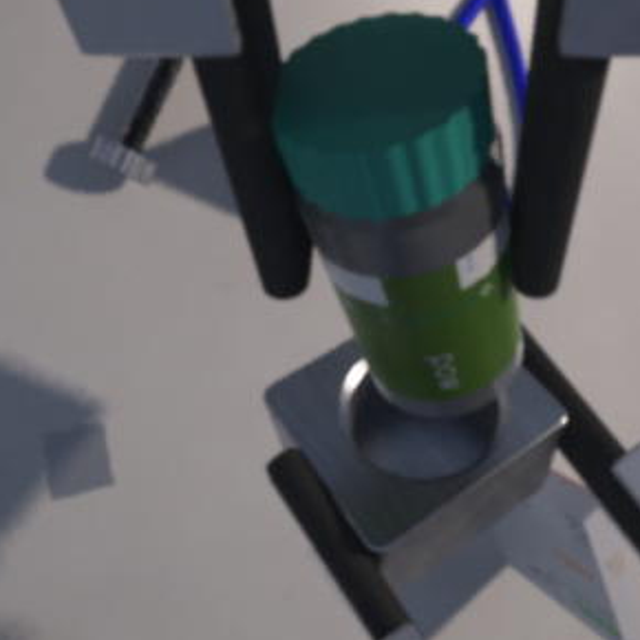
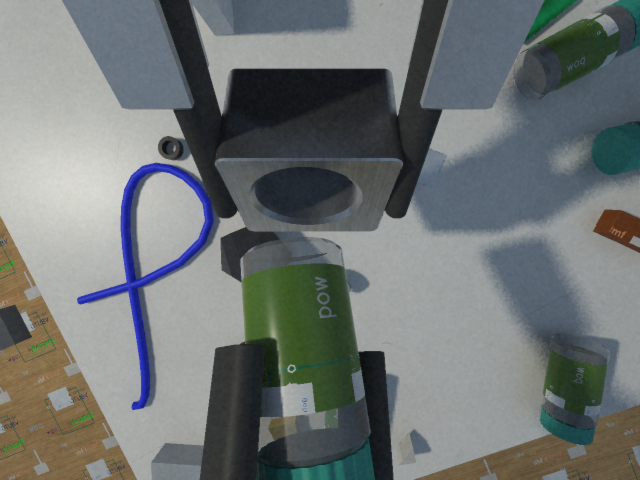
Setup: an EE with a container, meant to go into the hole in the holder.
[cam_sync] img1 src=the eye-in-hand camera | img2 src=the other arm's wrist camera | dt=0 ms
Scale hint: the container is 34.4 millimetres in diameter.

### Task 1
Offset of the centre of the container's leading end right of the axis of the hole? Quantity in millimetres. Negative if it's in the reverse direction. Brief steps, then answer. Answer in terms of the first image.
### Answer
Leading end at (446, 354), hole at (423, 404)
Gap along the axis ≈ 21.5 mm
Pushed straight in, it lands at (445, 403)
Its miss has a component of 21.1 px right
Scale that way ≈ 4.0 px/mm
Offset = 21.1 / 4.0 = 5.3 mm
So: 5.3
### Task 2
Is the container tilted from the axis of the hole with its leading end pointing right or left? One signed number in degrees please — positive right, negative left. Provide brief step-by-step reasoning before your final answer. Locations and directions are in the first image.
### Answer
Leading end at (446, 354)
50 mm back along its center line: (402, 186)
If it were straight, that would be at (451, 183)
The difference has a component of 49.1 px left
At about 6.04 px/mm, that's 49.1 / 6.04 = 8.1 mm
Its back end leans asin(8.1 / 50) = 9° that way, so its leading end points right
So: 9
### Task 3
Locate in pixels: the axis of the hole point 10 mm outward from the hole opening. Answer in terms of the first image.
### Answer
(423, 383)
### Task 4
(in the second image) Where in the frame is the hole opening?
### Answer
(306, 200)
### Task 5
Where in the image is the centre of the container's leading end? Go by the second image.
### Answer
(291, 251)
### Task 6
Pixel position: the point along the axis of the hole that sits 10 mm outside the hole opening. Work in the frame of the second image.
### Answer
(305, 224)
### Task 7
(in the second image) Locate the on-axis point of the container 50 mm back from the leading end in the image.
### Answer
(309, 412)
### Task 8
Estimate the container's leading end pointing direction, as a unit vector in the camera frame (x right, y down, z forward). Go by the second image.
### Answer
[-0.13, -0.95, 0.28]
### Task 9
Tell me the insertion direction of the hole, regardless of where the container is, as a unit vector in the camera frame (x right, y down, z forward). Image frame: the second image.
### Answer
[0.00, -0.92, 0.38]
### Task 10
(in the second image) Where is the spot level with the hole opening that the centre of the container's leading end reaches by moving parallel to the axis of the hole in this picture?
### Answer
(293, 196)
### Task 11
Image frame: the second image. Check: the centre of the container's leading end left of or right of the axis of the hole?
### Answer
left
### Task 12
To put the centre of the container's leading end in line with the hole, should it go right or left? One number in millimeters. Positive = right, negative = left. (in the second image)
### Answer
4.7
